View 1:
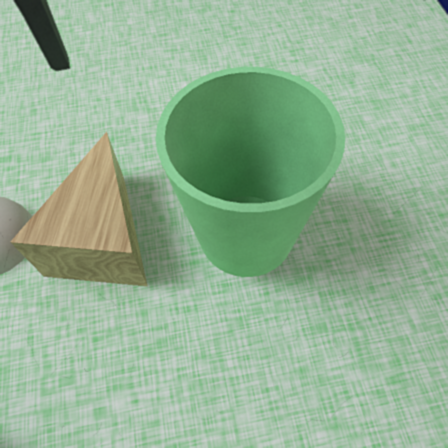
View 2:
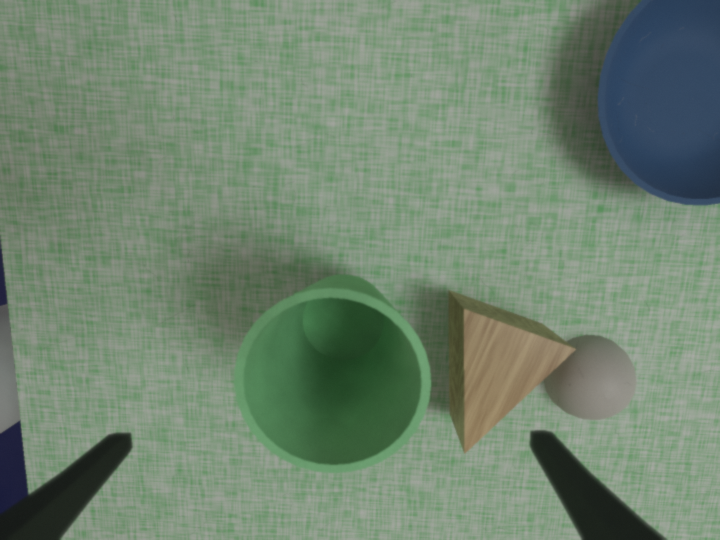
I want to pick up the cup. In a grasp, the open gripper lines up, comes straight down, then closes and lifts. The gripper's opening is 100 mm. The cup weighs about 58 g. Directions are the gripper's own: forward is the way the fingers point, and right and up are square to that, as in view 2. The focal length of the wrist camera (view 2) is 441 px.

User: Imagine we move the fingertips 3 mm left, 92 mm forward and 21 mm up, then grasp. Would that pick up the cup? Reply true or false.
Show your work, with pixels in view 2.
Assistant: Open fingertips: (228, 282) and (451, 279)
Their height above the table: 48 mm
Way in: clear.
The fingers overlap it by 37 mm from their tips.
They meet a corner or a slope.
That's too steep for friction to hold.
Answer: false
